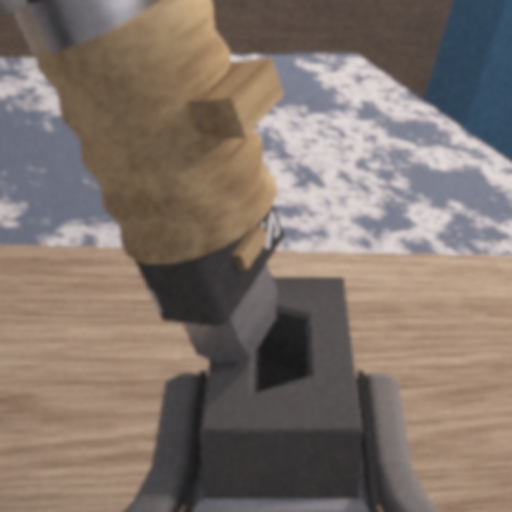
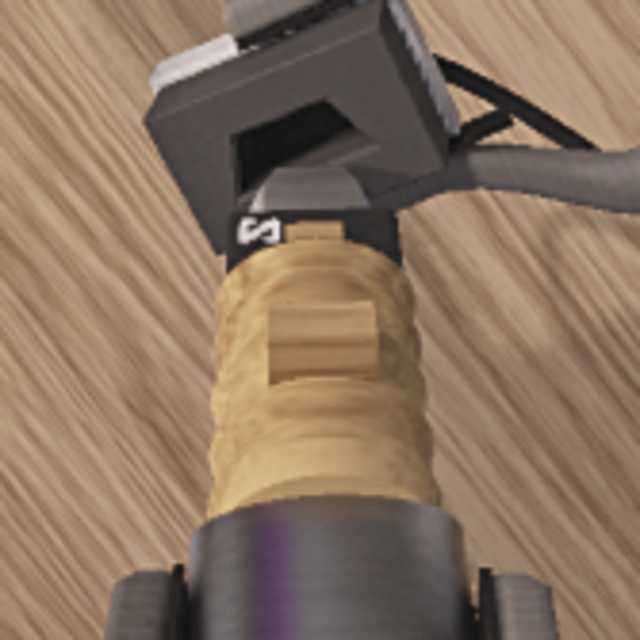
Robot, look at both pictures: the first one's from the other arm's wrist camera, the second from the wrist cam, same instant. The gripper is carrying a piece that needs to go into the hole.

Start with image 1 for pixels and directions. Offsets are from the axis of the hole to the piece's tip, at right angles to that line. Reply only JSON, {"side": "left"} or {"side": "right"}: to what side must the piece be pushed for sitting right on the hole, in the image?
{"side": "right"}

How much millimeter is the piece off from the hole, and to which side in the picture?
5.2 mm to the left

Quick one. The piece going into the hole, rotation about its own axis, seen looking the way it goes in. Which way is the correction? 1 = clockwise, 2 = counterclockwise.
2

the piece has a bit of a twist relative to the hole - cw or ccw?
cw

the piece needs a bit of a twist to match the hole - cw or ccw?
ccw

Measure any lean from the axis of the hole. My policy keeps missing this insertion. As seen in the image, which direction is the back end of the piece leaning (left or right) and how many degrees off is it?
Left, 17 degrees

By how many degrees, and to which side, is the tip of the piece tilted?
17° to the right

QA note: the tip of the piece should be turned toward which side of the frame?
Left
